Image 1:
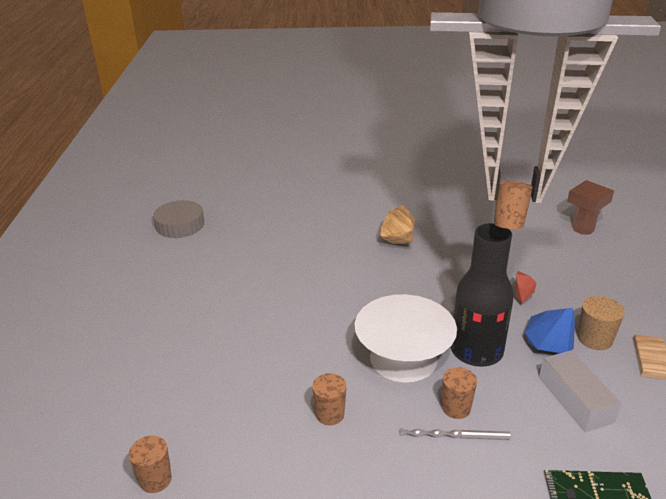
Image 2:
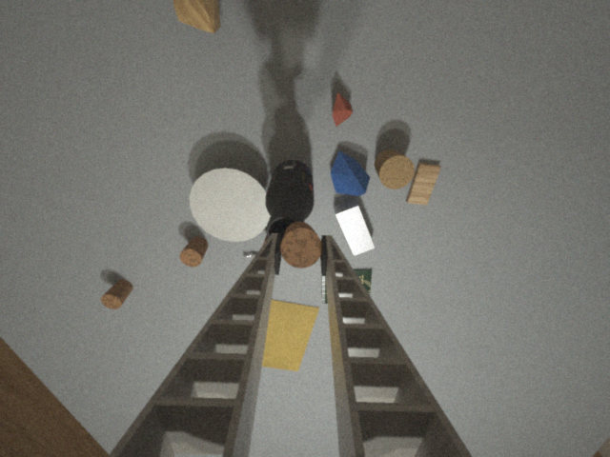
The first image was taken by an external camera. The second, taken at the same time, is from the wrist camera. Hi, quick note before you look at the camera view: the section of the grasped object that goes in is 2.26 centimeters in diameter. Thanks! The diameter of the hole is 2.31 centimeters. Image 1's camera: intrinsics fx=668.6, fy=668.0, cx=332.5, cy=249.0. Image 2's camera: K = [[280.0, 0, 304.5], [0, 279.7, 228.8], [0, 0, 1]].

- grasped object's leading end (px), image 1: [508, 225]
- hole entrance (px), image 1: [493, 232]
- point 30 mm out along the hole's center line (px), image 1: [498, 196]
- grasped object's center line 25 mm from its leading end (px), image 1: [514, 190]
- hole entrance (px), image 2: [285, 233]
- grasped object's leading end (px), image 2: [299, 236]
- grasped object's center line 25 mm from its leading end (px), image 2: [301, 246]
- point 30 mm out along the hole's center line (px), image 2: [282, 258]
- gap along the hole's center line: 6.2 mm
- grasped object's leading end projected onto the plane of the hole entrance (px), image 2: [299, 231]
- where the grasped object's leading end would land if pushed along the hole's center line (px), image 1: [507, 232]
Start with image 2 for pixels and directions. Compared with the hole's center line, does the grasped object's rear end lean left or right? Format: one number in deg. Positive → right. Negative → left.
2
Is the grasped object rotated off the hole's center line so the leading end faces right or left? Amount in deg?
left, 2°
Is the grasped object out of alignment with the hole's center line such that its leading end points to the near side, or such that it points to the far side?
far side
